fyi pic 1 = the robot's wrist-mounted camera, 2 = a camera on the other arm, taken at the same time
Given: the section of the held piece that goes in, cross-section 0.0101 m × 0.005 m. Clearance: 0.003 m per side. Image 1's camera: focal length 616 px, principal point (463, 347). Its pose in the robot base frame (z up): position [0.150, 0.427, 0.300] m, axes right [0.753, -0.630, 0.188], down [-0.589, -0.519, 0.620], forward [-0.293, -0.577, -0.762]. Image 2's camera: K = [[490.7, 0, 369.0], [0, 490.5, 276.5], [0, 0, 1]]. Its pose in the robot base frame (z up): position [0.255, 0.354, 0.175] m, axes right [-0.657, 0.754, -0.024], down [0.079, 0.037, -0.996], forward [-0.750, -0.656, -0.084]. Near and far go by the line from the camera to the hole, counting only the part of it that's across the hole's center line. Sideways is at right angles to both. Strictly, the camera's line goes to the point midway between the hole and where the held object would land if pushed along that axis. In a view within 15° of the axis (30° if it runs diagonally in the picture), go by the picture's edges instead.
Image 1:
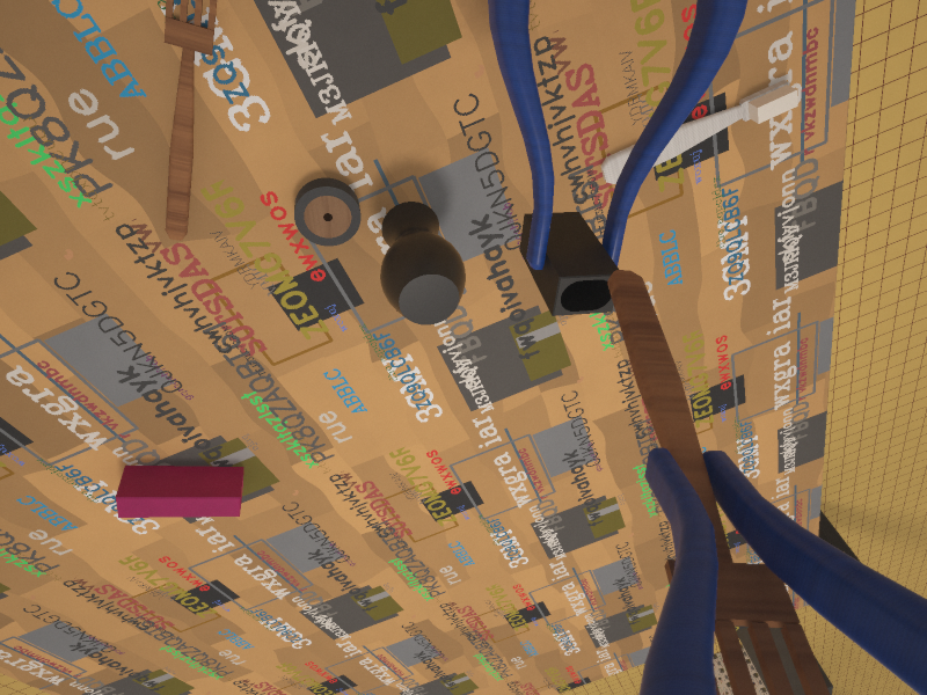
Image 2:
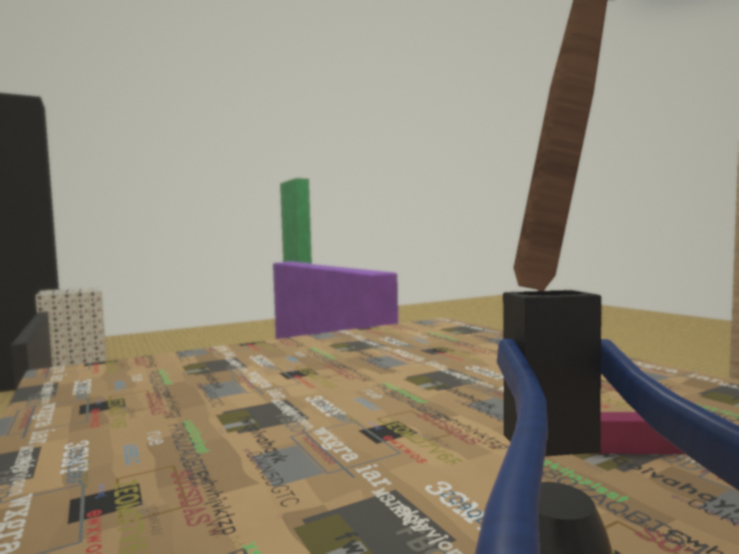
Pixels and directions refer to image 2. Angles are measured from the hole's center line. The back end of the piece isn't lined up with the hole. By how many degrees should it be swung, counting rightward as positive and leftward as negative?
-11°
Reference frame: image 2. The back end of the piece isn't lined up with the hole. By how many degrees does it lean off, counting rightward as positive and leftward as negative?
+11°
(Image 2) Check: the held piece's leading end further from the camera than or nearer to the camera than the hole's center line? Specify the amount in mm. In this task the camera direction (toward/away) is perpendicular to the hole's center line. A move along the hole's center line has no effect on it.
nearer, 11.1 mm
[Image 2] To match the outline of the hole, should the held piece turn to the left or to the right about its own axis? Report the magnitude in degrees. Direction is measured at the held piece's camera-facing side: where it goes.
left, 1°
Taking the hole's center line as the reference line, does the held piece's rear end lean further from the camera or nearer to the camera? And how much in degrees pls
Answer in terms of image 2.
further, 5°
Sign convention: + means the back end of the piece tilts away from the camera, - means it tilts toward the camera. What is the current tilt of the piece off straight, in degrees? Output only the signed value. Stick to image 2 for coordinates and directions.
+5
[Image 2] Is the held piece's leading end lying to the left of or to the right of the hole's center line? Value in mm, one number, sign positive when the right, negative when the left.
-4.3
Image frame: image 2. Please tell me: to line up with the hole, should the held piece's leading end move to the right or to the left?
right
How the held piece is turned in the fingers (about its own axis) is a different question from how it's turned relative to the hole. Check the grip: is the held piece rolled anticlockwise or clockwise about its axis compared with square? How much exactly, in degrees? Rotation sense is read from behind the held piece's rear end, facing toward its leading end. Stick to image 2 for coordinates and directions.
0°
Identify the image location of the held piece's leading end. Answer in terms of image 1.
(623, 274)
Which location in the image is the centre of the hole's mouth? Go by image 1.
(586, 295)
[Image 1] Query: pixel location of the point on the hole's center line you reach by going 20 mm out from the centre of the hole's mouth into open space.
(611, 338)
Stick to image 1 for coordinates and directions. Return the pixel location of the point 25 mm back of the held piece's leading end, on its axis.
(640, 327)
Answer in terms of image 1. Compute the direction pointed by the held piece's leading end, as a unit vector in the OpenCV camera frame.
[0.02, -0.63, 0.78]
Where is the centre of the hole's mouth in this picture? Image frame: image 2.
(549, 292)
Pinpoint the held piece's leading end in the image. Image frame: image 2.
(530, 288)
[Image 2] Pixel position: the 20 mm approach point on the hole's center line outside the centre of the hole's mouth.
(549, 212)
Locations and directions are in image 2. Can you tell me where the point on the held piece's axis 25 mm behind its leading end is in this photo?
(552, 181)
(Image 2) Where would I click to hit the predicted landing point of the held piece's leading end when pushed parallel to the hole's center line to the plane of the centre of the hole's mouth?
(531, 297)
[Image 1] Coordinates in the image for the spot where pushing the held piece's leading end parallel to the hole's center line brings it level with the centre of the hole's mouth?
(620, 270)
